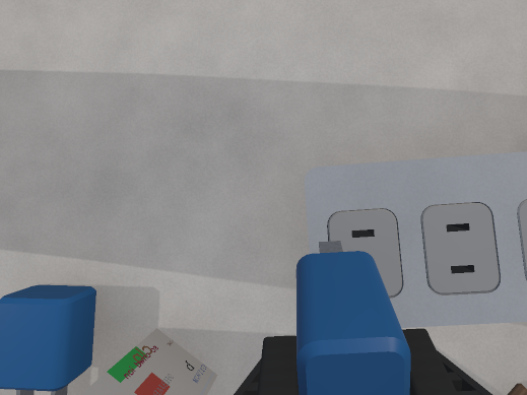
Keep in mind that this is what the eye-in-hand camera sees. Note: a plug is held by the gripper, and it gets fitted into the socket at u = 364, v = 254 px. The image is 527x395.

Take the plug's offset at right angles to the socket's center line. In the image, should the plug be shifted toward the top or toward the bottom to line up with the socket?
Toward the top
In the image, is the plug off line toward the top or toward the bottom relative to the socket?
Toward the bottom
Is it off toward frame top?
No
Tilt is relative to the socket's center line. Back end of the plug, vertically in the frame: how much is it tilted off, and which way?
21°, down
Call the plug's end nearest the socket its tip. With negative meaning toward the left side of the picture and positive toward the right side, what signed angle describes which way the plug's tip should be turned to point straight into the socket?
+3°
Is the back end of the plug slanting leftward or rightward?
It slants rightward.
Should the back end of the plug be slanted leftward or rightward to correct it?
It should be slanted leftward.
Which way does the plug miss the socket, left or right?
left
